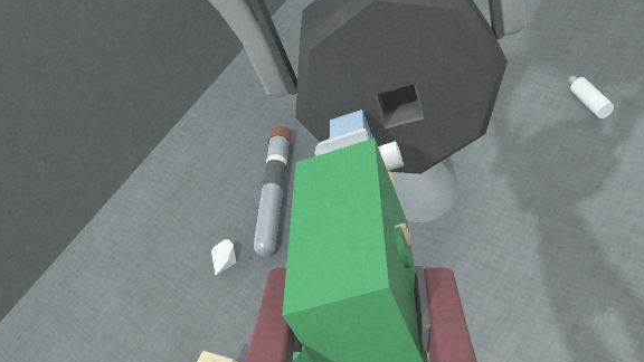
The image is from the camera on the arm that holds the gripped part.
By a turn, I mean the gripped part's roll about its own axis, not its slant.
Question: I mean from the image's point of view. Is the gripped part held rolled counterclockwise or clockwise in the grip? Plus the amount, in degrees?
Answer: 19° counterclockwise

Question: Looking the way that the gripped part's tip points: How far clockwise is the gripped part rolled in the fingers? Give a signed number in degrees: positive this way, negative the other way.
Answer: -19

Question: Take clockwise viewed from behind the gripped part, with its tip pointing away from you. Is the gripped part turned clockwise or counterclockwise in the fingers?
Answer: counterclockwise

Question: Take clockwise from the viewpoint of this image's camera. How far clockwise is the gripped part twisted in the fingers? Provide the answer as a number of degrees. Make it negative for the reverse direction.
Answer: -19
